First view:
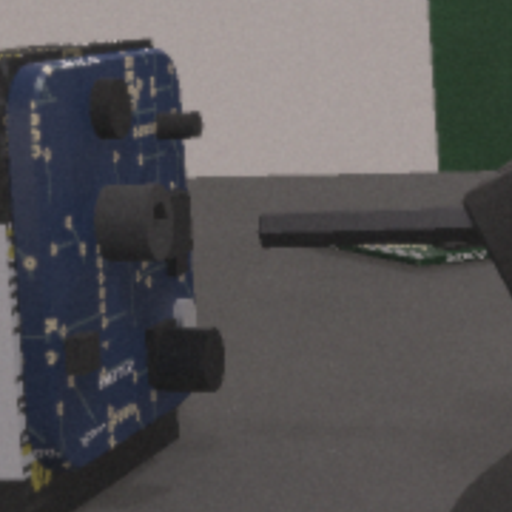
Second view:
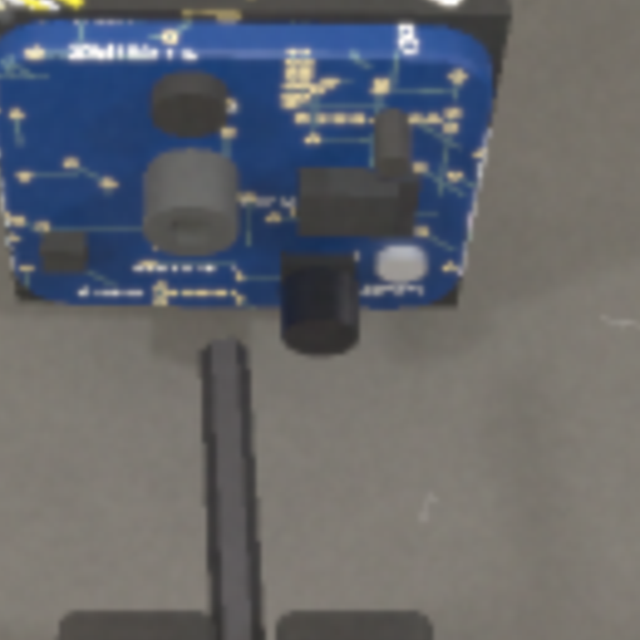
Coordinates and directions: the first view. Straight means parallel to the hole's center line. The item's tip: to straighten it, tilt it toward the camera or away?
Away, by 3°.
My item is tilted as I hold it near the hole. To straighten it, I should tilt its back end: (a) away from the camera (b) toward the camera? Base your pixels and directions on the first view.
b
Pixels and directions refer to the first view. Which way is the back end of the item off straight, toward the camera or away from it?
Away from the camera, by 3°.
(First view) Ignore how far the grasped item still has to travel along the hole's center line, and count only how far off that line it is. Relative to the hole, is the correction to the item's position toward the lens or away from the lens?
Toward the lens
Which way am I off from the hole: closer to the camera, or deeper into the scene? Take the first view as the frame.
Deeper into the scene.
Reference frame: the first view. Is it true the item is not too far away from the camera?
No
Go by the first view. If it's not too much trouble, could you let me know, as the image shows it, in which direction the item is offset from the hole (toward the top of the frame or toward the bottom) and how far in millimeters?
Toward the bottom of the frame, 1 mm
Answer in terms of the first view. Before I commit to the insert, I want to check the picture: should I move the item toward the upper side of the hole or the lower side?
Move it toward the upper side in the picture.
